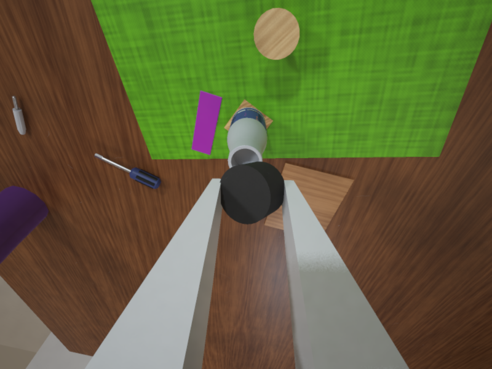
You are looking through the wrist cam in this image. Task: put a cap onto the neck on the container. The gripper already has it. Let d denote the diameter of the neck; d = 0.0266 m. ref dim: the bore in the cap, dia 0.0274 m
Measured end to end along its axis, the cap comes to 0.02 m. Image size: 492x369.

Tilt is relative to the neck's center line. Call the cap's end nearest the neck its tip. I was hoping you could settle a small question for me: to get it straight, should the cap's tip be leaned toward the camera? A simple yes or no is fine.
Yes
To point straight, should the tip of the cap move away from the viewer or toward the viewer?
toward
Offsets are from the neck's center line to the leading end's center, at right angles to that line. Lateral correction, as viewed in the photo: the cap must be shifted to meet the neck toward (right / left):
Left
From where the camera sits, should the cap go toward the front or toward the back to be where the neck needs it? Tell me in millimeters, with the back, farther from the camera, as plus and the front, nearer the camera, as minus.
+5.3 mm
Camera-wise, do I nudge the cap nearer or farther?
farther
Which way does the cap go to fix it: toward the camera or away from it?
Away from the camera, 5.3 mm.
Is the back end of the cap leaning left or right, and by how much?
Left, 28.5°
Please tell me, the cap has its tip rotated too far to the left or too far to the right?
Too far to the right.
